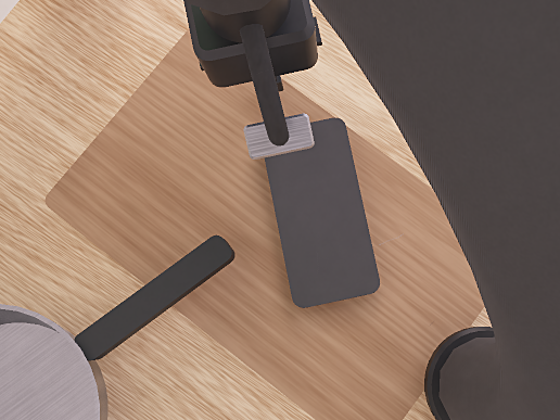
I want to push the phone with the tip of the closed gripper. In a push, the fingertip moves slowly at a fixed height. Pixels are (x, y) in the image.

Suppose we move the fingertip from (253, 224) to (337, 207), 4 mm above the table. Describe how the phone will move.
It slides along with almost no turn.
